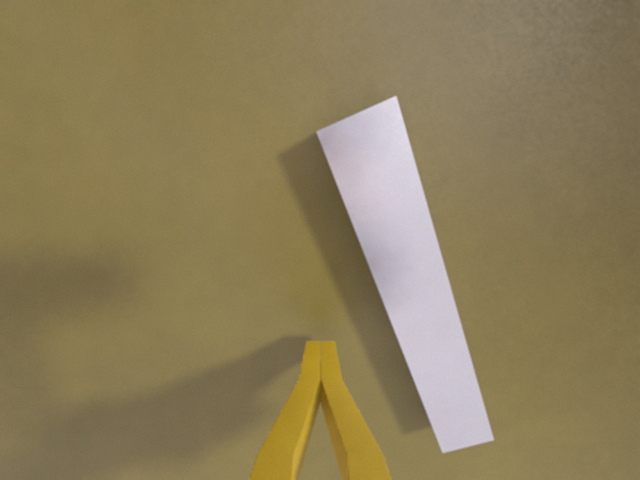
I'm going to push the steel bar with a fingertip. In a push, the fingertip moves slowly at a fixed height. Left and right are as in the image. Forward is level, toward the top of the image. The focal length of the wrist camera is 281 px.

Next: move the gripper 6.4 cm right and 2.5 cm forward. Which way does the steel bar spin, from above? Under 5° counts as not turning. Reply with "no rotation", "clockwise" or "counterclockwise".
counterclockwise

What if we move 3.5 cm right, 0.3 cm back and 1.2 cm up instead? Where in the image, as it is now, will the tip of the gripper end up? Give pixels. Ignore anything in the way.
(392, 375)
